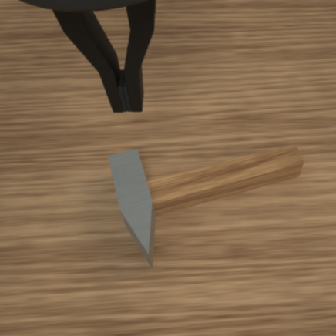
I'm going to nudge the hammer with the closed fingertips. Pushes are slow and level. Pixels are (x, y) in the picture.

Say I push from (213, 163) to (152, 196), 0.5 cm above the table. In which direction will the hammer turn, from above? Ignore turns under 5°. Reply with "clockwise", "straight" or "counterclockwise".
clockwise
